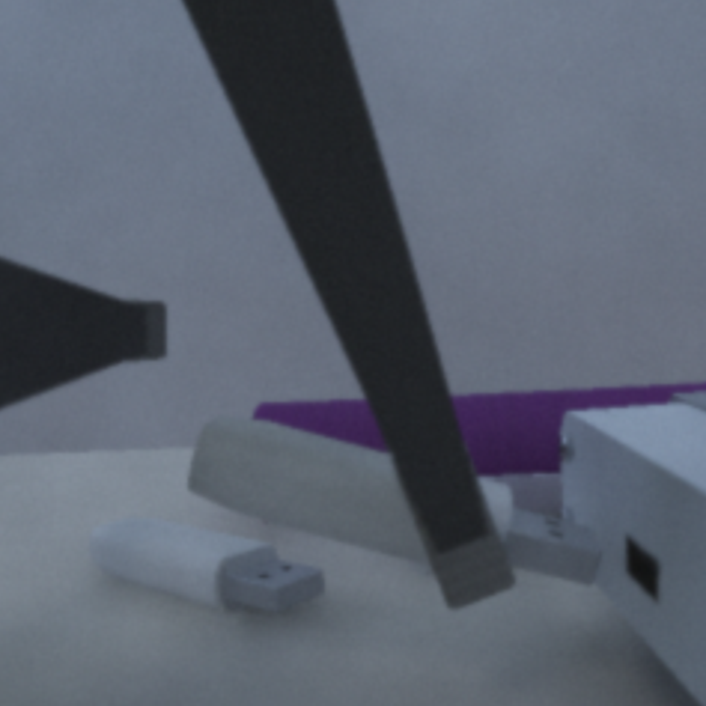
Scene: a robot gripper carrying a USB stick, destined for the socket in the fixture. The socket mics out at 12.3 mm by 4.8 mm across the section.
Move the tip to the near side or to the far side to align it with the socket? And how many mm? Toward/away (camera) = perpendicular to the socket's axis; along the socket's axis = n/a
near side, 7.8 mm

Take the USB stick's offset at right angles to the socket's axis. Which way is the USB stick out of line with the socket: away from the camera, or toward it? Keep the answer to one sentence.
It is out of line away from the camera.

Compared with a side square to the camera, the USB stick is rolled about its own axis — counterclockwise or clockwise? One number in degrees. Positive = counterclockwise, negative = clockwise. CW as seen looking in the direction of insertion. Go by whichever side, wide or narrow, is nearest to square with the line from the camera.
-14

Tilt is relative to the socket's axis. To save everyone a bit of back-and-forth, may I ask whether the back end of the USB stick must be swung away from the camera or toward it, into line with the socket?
Toward

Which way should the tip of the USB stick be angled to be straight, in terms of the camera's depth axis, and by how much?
Away from the camera, 3°

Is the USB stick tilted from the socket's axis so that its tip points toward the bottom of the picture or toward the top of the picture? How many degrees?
down, 19 deg

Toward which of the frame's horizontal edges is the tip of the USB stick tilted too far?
Toward the bottom edge

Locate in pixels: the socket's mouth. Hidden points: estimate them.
(642, 568)

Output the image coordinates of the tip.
(592, 555)

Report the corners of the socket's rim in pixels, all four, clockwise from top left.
(627, 535), (659, 563), (658, 603), (626, 572)

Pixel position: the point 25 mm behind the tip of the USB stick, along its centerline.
(401, 506)

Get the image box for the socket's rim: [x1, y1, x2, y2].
[626, 535, 659, 603]

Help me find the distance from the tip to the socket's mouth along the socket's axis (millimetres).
4.1 mm

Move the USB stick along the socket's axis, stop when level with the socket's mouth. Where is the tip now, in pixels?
(622, 552)

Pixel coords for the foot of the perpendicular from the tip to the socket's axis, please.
(610, 571)

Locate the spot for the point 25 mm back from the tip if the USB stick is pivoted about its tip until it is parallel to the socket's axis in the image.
(395, 572)
